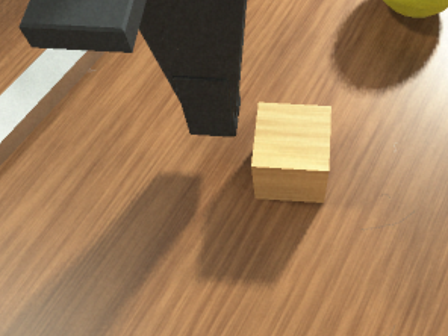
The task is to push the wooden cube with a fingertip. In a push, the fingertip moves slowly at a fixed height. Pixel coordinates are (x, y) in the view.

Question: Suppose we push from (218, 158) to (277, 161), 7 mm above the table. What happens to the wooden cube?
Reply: It slides along with almost no turn.
